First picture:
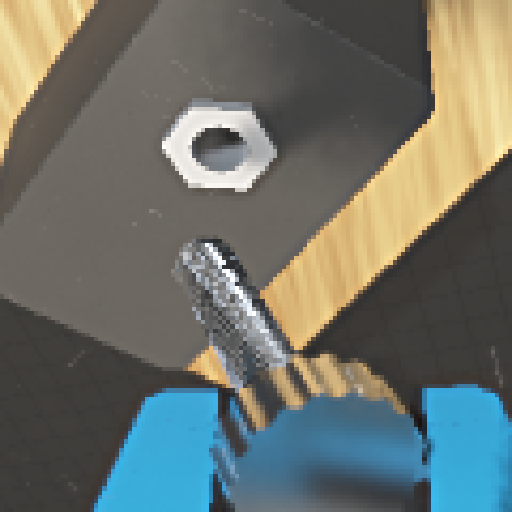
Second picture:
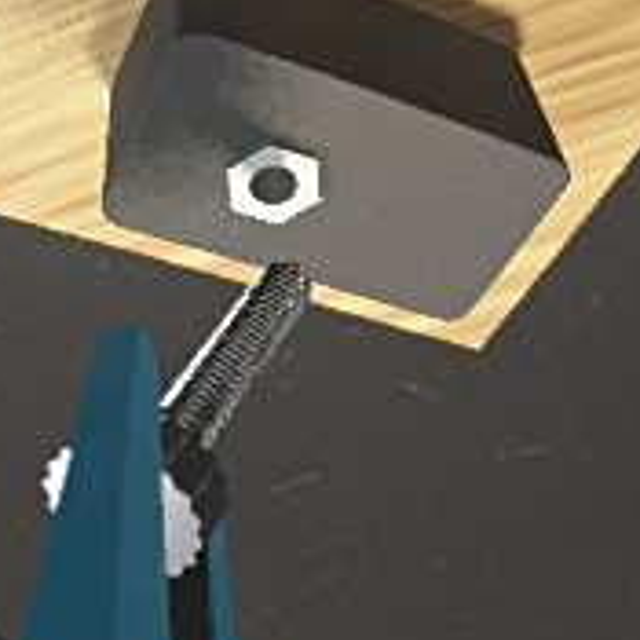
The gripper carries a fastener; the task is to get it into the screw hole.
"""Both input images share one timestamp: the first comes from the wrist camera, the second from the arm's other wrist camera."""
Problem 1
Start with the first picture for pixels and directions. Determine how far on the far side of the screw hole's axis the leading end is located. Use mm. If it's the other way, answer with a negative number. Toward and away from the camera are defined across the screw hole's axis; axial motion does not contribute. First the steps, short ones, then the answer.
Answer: The first picture: leading end at (205, 264), screw hole at (219, 149)
The second picture: leading end at (288, 282), screw hole at (273, 185)
Let g be the gap along the axis, d the offset away from the first picture's camera, and s the offset to the right in the first picture
s ≈ -0.4 mm
In the first picture it looks 14.7 mm out along the axis: 0.64 g + 0.77 d = 14.7
In the second picture it looks 0.7 mm across the axis (right is positive): 1.0 d + 0.03 s = 0.7
Solving: g = 22.1 mm, d = 0.7 mm
Answer: 0.7
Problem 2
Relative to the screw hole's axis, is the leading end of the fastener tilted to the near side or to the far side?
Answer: far side
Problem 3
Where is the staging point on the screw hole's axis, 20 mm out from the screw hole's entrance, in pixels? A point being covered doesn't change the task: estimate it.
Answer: (210, 249)
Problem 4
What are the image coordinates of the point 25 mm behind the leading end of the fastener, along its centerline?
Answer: (252, 348)
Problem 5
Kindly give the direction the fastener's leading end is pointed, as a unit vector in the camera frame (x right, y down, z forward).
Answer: [-0.30, -0.39, 0.87]
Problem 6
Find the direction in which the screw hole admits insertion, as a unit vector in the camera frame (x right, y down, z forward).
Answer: [-0.01, -0.72, 0.69]
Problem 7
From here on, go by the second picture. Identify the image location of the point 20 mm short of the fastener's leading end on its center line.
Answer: (238, 353)
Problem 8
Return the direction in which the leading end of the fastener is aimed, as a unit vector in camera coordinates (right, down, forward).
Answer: [0.41, -0.51, 0.76]
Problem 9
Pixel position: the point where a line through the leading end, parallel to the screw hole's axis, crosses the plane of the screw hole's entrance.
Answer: (278, 187)
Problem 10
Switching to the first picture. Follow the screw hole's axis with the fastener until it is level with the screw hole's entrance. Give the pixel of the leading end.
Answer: (216, 153)
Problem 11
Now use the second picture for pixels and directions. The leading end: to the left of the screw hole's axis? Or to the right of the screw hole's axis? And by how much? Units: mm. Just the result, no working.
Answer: 0.7 mm right
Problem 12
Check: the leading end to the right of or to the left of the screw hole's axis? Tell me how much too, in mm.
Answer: 0.7 mm right
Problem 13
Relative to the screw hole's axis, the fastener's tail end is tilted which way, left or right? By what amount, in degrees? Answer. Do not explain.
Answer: 23° left
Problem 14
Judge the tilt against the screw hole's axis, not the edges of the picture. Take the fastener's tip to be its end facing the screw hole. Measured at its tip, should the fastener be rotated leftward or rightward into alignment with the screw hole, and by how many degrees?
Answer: Leftward, 23°
